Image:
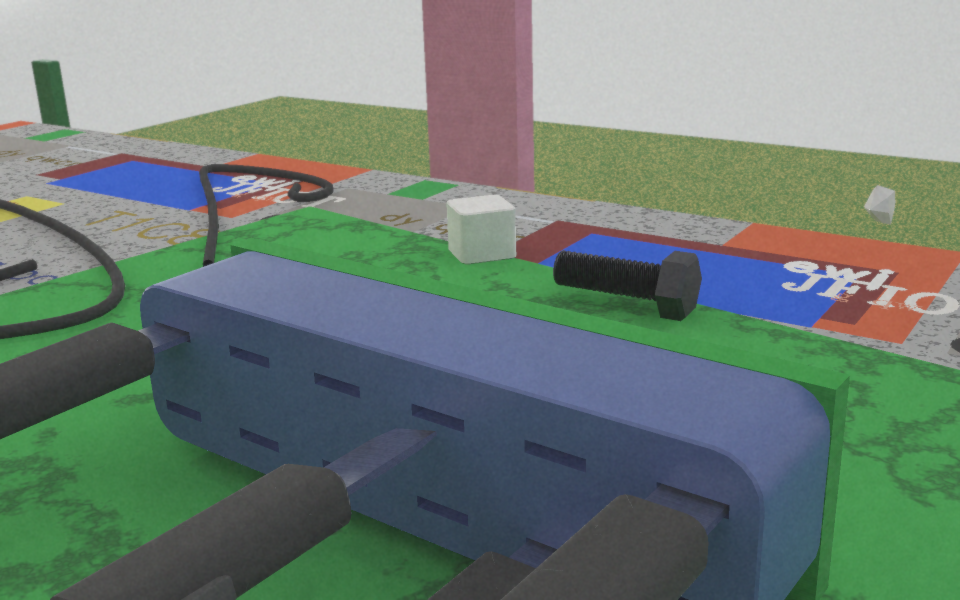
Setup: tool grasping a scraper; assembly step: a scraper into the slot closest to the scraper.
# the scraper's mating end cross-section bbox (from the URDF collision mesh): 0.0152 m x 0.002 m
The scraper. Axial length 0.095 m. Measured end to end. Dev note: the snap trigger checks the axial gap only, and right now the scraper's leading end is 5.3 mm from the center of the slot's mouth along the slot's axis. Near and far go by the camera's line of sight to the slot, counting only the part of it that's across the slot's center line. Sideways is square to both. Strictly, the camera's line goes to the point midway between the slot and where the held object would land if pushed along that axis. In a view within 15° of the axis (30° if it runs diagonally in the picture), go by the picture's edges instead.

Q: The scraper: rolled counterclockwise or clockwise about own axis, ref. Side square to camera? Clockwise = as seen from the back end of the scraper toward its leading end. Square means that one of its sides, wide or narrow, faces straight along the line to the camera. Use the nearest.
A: Clockwise
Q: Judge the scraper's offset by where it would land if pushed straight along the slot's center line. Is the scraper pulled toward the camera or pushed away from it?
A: pushed
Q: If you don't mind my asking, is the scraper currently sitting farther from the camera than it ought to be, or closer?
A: farther
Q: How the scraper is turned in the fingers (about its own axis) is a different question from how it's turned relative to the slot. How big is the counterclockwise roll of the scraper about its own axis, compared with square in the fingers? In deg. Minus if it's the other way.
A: 0.0
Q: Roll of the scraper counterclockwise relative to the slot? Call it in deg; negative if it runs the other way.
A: 13.0
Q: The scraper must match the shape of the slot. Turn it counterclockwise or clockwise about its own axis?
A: Clockwise
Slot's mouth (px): [437, 417]
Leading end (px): [416, 431]
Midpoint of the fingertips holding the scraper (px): [193, 578]
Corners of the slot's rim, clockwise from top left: [411, 403], [464, 420], [464, 432], [412, 415]
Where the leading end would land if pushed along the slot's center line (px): [429, 423]
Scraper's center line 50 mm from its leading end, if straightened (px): [263, 525]
